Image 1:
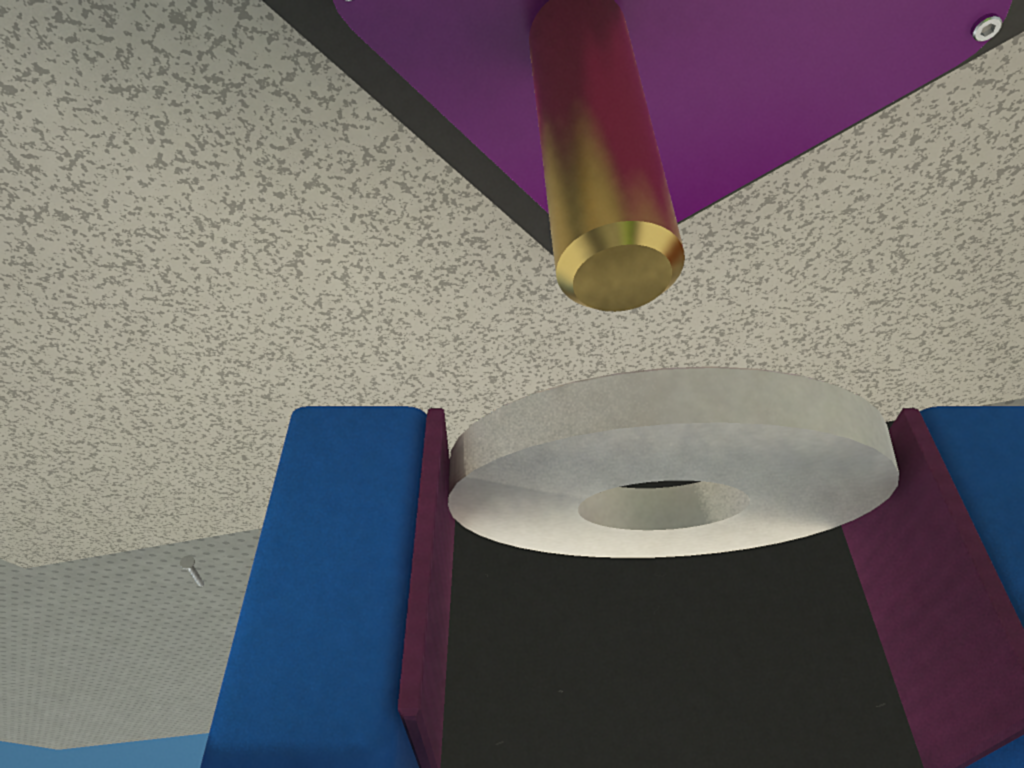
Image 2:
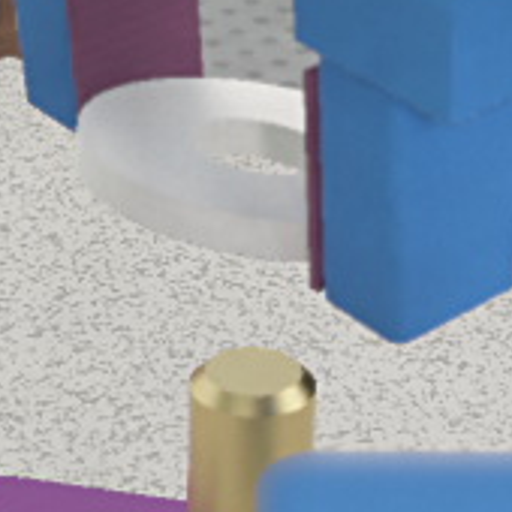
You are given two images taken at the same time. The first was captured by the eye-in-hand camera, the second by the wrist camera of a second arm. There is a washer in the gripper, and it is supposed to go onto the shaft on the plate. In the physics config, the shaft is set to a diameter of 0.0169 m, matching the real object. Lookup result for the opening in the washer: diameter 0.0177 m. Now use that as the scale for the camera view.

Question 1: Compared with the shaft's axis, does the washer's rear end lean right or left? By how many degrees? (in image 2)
Right, 8°

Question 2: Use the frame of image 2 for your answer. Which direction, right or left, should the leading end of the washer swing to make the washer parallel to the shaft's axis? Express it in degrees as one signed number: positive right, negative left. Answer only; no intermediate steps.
8

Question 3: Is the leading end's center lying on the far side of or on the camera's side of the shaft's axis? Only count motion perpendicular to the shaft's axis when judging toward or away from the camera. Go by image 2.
Camera's side

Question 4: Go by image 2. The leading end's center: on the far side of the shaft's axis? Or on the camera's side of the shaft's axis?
Camera's side

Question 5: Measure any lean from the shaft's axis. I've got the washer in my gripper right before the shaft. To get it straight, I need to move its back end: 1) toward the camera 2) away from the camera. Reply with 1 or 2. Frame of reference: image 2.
1

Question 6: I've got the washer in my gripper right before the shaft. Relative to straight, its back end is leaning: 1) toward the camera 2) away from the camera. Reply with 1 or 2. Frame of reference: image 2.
2
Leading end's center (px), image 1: x=657, y=462
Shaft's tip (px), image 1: x=622, y=280
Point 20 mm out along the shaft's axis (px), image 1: x=646, y=410
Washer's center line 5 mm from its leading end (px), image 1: x=662, y=507
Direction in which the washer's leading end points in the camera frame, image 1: [0.00, -0.89, 0.45]
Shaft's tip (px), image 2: x=253, y=370
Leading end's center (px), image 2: x=253, y=183
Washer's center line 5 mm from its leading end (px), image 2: x=259, y=146
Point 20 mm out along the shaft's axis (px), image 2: x=257, y=233
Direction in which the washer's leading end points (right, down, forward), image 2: [-0.16, 0.87, 0.47]
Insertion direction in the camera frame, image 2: [-0.03, 0.86, 0.51]
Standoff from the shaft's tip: 27.2 mm
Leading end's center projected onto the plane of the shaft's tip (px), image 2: x=247, y=372
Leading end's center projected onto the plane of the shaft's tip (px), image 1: x=623, y=275
